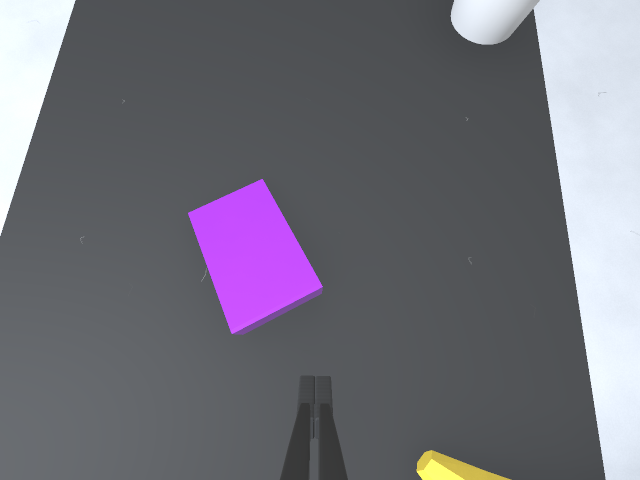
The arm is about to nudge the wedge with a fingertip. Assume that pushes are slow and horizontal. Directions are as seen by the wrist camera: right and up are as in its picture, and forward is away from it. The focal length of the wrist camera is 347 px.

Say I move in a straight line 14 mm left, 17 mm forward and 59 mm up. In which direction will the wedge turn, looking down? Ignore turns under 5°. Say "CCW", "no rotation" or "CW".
CCW

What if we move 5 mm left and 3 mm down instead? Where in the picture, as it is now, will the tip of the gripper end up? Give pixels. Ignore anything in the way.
(305, 390)
